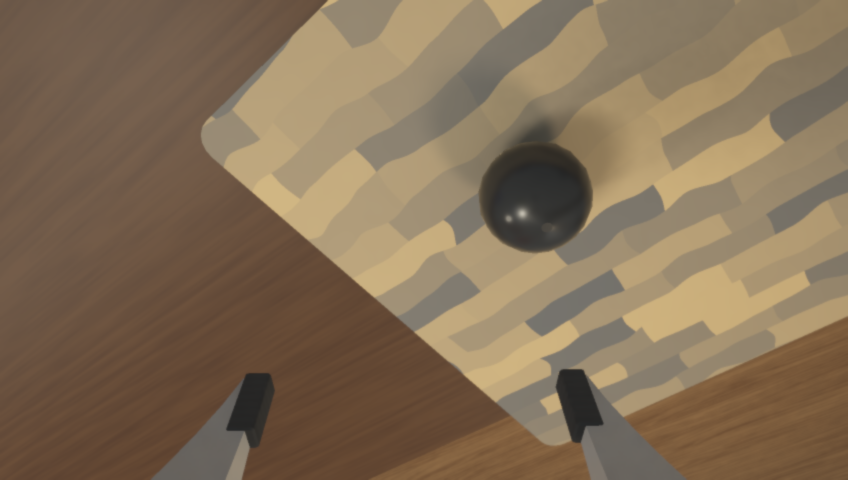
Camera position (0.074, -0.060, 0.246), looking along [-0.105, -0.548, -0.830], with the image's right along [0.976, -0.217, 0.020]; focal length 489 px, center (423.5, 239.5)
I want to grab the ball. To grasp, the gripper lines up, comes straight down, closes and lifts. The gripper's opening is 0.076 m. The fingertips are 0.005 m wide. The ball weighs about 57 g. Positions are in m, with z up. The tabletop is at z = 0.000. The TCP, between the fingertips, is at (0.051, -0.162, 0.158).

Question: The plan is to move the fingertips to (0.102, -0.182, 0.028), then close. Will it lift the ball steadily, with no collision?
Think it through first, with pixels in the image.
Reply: Open fingertips: (447, 184) and (598, 183)
Their height above the table: 0.028 m
Way in: clear.
The fingers overlap it by 0.028 m from their tips.
Width at the pads: 0.054 m
Once gripped, the pads press on it about 10° from head-on.
Weight: about 57 g
Center of mass: (534, 197), 0.008 m horizontally from the middle of where it's gripped
The pads can hold that.
Answer: Yes.

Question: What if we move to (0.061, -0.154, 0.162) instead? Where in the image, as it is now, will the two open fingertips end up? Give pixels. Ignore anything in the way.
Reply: (296, 368) and (600, 365)

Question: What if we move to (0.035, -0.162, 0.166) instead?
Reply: (208, 414) and (502, 410)

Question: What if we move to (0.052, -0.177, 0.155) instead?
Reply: (301, 408) and (562, 404)

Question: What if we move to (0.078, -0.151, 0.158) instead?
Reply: (362, 337) and (663, 334)

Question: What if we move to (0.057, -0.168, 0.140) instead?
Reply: (315, 343) and (564, 340)

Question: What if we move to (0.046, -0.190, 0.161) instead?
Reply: (293, 454) and (549, 450)

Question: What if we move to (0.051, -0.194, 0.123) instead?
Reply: (331, 362) and (539, 360)
